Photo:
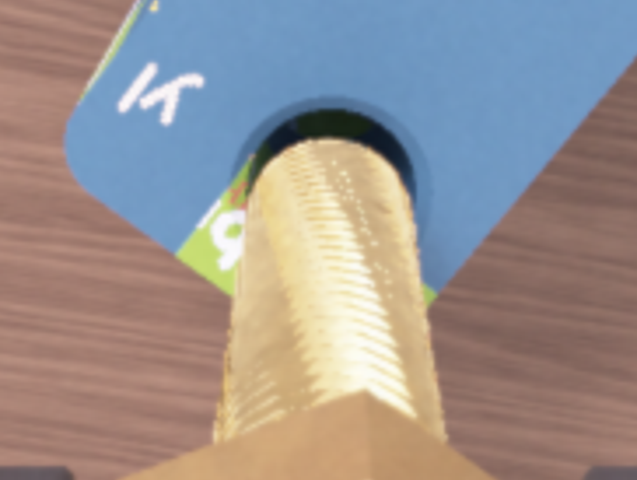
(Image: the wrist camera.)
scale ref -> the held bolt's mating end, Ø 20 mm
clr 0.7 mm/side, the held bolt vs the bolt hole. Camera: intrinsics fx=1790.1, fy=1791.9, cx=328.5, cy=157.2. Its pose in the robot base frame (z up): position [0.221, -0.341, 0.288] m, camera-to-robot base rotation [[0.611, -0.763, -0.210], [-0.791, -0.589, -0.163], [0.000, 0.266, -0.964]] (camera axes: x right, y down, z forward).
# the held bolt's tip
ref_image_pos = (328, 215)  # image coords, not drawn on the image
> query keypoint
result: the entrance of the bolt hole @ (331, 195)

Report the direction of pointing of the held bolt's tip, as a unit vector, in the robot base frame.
[0.00, 0.00, -1.00]
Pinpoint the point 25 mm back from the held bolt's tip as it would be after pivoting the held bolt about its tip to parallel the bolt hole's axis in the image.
(328, 285)
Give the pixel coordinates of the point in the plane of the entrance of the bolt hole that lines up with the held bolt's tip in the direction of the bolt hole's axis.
(328, 193)
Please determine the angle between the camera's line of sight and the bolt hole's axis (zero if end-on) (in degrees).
17
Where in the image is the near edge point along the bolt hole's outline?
(330, 112)
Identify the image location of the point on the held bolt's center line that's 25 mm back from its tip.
(328, 285)
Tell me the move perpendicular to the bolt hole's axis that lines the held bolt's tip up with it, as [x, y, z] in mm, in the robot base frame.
[-0.1, -0.4, 0.0]
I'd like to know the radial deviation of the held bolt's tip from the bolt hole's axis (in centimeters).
0.0
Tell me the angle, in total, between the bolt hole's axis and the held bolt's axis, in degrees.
0
